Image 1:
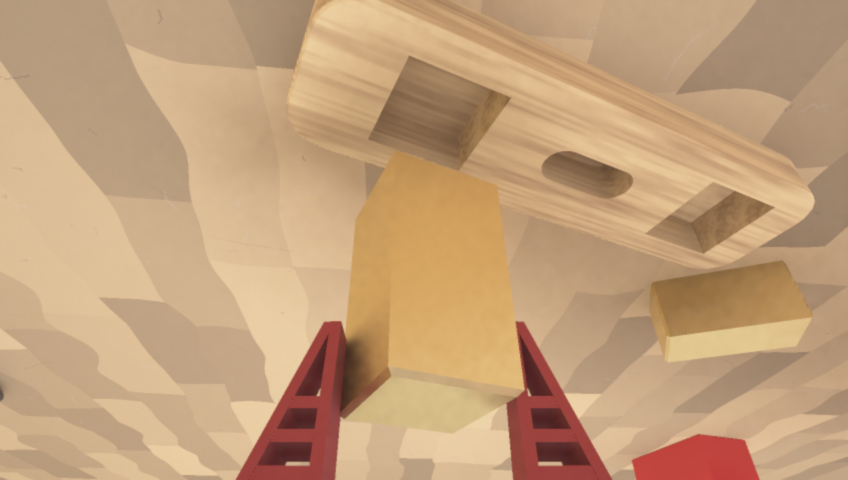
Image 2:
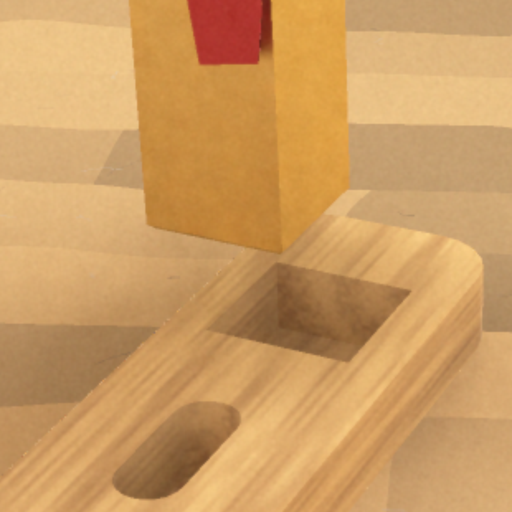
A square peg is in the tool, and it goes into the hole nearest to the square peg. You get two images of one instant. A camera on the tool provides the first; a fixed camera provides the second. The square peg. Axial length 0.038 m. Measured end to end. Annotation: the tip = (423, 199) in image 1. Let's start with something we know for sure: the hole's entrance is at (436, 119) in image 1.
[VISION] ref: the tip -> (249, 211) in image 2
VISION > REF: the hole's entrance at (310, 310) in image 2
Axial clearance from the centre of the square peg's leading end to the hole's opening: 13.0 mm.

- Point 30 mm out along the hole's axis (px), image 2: (304, 93)
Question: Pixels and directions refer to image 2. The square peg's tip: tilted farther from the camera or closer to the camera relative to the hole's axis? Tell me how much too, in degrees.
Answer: 0 deg
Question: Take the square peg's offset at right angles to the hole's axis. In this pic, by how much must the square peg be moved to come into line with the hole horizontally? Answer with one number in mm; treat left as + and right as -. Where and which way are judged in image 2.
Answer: -7 mm
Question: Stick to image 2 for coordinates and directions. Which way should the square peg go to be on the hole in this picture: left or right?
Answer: right
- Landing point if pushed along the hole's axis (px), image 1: (423, 149)
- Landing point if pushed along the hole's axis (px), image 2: (253, 301)
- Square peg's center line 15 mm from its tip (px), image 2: (243, 102)
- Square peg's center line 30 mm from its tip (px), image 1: (425, 356)
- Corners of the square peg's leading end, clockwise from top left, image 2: (155, 228), (222, 171), (341, 194), (279, 254)
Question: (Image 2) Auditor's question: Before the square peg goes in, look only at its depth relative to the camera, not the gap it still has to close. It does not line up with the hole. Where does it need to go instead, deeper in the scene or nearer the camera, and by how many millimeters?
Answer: Nearer the camera, 3 mm
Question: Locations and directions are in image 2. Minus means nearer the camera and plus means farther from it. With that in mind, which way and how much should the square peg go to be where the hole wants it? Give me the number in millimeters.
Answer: -3 mm
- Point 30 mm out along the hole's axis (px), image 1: (440, 251)
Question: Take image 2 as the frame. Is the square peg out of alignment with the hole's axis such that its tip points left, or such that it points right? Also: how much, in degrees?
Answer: Right, 1 deg
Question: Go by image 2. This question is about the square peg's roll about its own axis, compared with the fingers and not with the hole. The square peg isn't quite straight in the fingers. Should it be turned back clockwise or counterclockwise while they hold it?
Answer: It should be turned back counterclockwise, 26 degrees.
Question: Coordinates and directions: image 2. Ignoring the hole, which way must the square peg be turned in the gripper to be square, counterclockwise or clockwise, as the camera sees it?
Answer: It must be turned counterclockwise in the gripper.
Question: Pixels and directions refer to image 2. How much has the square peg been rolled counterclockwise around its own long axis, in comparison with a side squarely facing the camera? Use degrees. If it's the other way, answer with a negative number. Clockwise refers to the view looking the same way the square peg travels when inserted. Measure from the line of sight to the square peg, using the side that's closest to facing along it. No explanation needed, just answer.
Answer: -29
